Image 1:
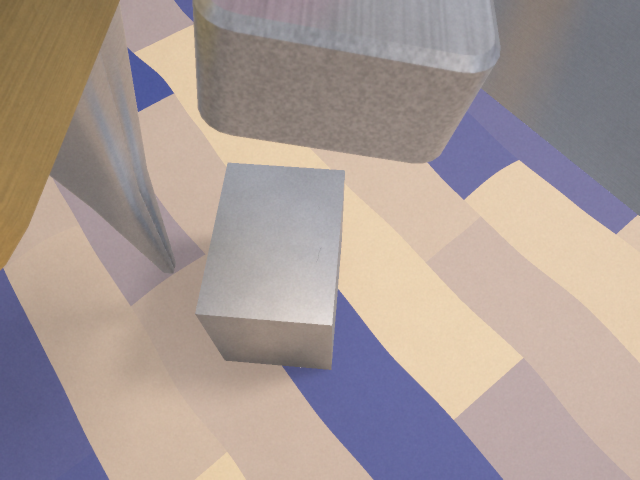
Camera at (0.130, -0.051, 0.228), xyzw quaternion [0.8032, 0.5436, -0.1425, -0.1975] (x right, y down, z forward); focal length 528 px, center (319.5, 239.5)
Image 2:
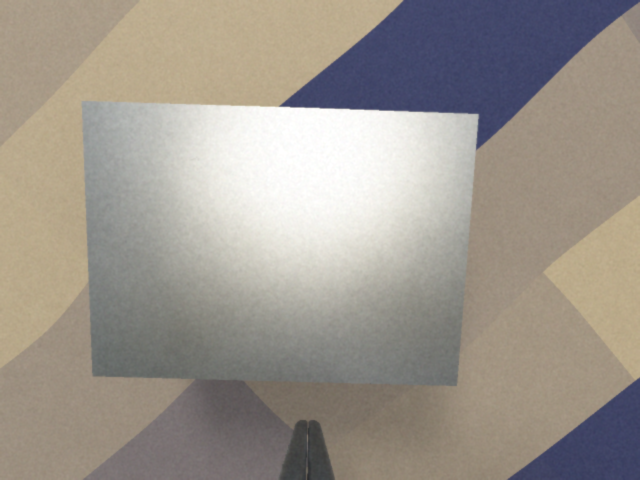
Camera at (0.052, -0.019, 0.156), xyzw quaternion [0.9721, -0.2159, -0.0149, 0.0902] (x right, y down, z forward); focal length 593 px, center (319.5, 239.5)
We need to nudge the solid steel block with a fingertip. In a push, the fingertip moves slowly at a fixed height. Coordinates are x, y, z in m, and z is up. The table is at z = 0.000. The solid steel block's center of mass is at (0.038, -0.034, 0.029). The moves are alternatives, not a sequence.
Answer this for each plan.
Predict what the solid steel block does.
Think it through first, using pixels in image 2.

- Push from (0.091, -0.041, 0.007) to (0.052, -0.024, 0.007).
Center of mass: (286, 223)
Path: (496, 143) to (324, 148)
Looking along the push, its line passes 0.015 m right of the center of mass.
Pushing on the right turns it counterclockwise.
Answer: It slides, and turns counterclockwise by about 20° (seen from above).

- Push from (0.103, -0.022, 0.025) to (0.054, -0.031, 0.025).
Center of mass: (286, 223)
Path: (541, 39) to (347, 179)
Looking along the push, its line passes 0.001 m left of the center of mass.
That leaves almost no lever to turn it.
Answer: It slides along with almost no turn.

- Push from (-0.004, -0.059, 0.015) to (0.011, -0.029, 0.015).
Center of mass: (286, 223)
Path: (183, 372) to (182, 242)
Looking along the push, its line passes 0.025 m left of the center of mass.
Pushing on the left turns it clockwise.
Answer: It slides, and turns clockwise by about 25° (seen from above).
